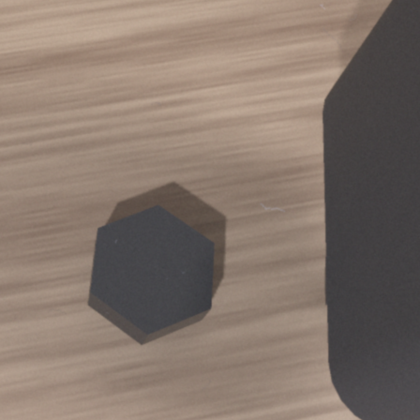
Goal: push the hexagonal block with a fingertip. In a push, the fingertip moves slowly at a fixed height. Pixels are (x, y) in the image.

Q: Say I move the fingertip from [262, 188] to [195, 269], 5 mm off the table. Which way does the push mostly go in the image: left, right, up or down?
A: down

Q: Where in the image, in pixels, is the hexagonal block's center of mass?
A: [150, 274]

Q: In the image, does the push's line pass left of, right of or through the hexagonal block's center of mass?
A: Right of it

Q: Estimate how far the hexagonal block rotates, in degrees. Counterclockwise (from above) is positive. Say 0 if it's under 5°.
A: -12
